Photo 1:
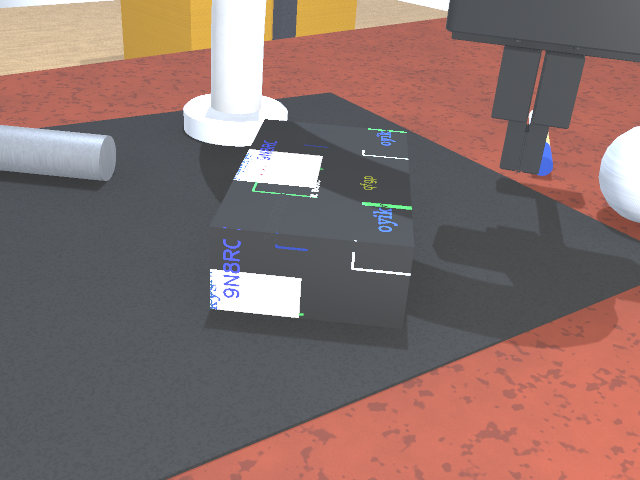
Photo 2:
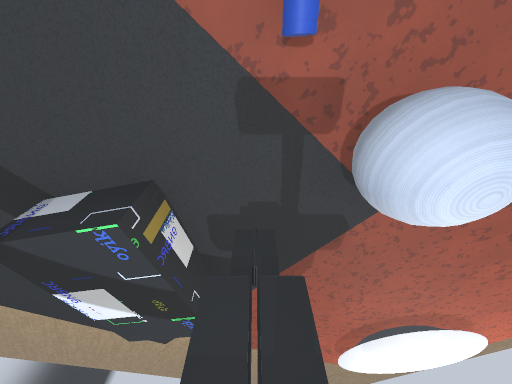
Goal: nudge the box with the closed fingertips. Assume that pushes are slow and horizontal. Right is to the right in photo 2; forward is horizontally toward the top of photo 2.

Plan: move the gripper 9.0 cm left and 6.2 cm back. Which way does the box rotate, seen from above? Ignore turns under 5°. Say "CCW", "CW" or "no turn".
no turn

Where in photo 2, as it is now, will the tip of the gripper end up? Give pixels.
(148, 287)

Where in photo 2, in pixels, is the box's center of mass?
(139, 276)

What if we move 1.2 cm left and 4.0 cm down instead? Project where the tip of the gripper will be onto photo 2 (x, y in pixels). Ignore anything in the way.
(240, 200)

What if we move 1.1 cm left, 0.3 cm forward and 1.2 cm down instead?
(238, 221)
